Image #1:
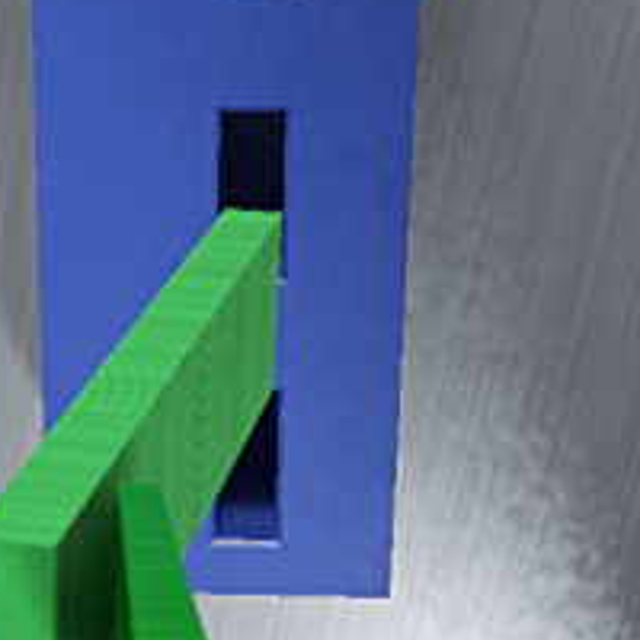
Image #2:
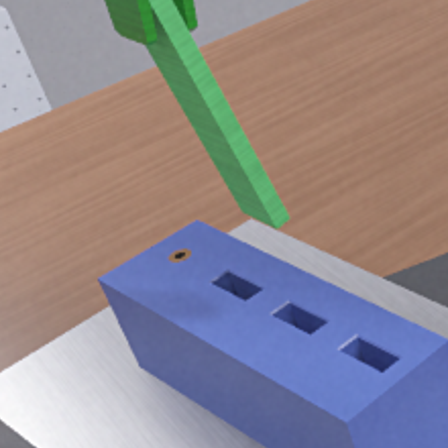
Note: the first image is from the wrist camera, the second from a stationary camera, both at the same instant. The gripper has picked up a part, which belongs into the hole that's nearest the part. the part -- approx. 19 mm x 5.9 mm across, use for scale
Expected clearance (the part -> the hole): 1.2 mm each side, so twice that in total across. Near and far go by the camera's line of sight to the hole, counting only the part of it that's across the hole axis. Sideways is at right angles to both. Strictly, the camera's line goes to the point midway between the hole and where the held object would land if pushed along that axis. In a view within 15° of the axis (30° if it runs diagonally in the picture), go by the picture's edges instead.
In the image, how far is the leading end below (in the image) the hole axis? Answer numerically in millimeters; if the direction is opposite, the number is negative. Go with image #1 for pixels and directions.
0
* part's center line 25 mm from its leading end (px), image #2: (232, 155)
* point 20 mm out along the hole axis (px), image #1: (249, 239)
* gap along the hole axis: 43 mm
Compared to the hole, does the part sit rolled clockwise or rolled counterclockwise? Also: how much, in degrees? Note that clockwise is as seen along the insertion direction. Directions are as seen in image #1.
2° clockwise
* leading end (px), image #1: (249, 300)
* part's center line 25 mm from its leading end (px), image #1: (200, 377)
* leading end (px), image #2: (266, 215)
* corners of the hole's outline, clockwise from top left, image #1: (218, 111), (286, 110), (282, 280), (216, 279)
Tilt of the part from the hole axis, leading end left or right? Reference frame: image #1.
right
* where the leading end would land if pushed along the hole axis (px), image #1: (253, 198)
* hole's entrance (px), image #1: (250, 196)
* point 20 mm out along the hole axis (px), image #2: (284, 271)
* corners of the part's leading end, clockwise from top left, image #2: (242, 212), (255, 201), (290, 218), (277, 229)
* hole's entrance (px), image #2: (299, 317)
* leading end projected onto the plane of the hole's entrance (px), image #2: (300, 316)
